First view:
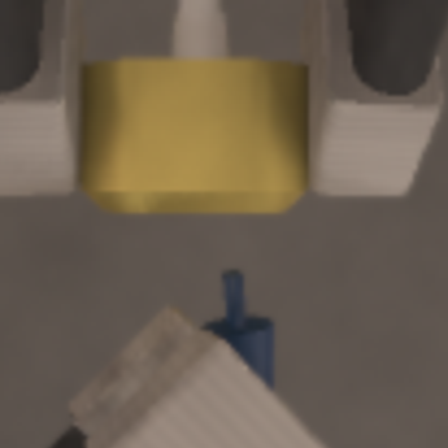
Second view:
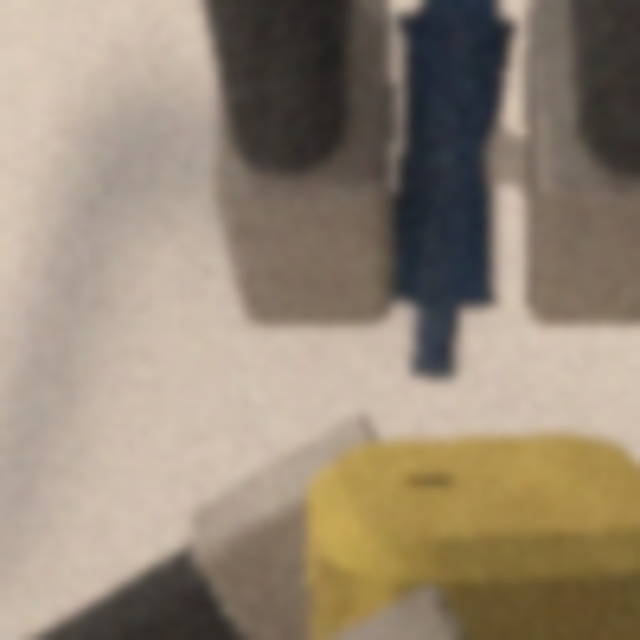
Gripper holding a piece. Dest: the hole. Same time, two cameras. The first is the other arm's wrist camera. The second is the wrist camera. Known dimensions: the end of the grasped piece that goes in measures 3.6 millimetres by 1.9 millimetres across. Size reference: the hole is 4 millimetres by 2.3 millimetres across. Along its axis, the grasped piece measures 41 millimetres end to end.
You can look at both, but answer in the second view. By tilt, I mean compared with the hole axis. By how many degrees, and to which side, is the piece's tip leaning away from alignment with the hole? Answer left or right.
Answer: 3 degrees, left
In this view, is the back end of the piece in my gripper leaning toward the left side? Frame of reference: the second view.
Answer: No
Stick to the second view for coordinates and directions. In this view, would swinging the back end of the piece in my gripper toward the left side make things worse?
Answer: No
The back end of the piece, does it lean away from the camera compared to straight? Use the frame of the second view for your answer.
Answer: Yes
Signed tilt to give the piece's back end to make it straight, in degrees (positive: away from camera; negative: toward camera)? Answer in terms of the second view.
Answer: -7°
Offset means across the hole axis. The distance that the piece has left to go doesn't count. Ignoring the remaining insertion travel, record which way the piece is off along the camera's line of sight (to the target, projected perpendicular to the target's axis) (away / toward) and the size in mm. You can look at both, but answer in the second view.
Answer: Away, 4 mm
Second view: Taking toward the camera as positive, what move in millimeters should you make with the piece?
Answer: 4 mm
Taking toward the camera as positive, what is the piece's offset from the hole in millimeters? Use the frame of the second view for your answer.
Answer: -4 mm
